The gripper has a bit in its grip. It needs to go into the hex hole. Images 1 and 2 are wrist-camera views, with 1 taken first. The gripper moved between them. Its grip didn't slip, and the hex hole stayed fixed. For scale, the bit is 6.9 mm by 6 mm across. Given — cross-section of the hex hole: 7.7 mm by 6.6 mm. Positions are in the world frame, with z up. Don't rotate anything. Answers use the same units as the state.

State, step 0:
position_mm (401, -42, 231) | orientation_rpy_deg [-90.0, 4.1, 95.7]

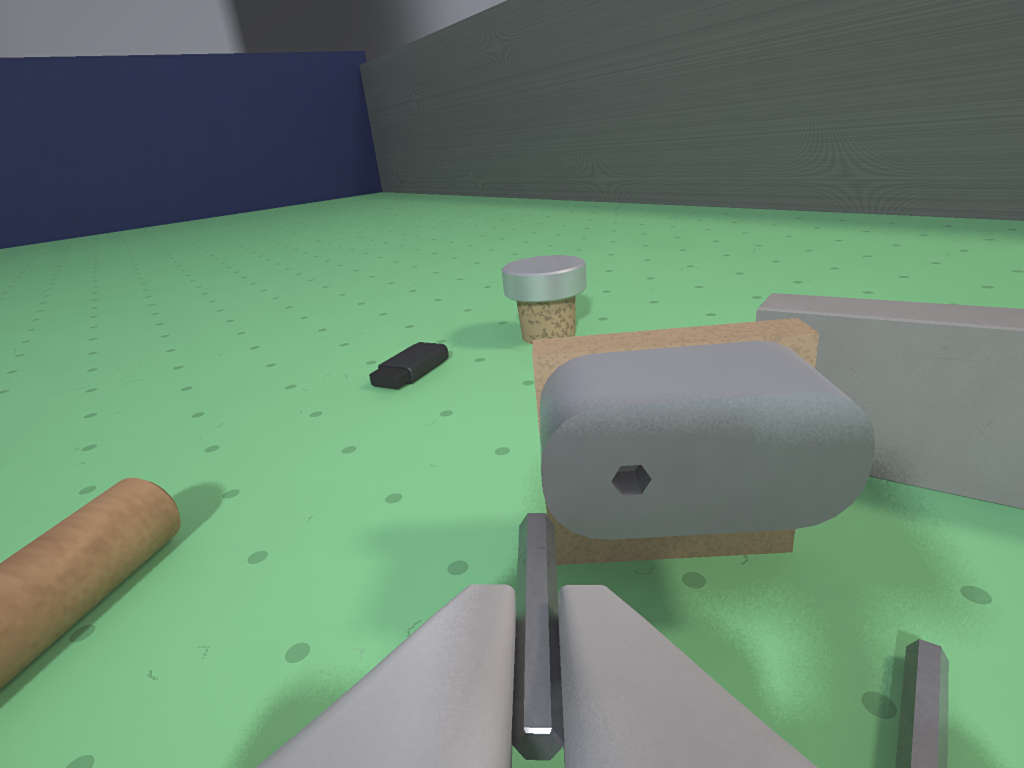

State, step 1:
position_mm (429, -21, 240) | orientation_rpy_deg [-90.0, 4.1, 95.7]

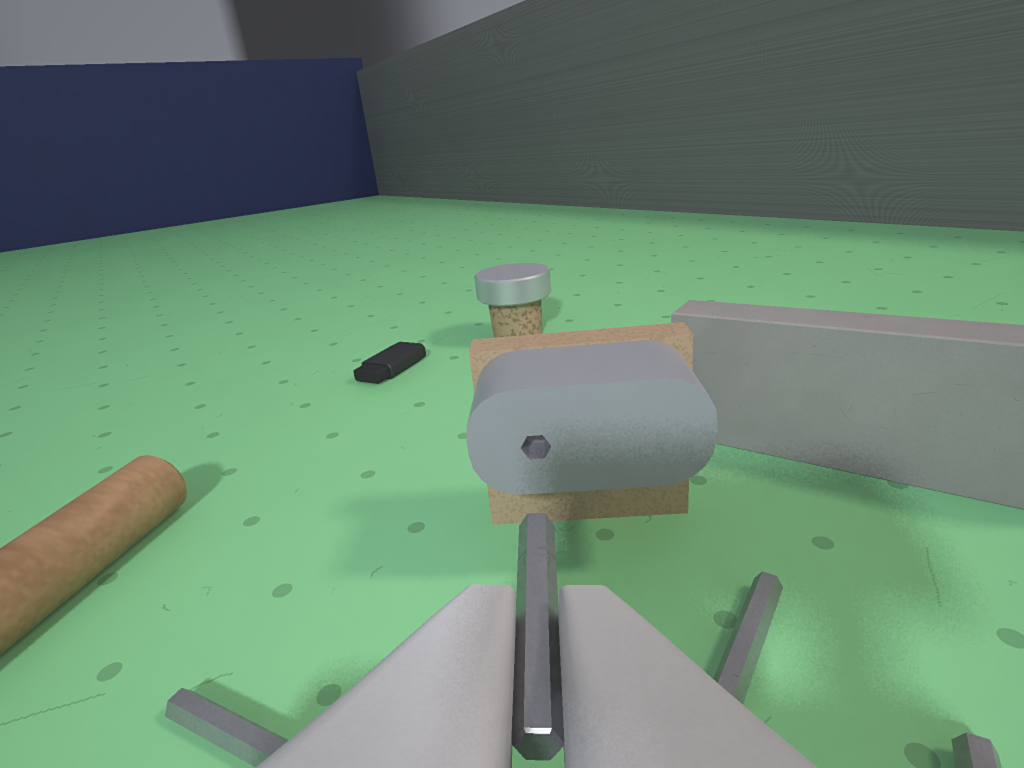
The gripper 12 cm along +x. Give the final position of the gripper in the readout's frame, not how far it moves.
(549, -21, 240)
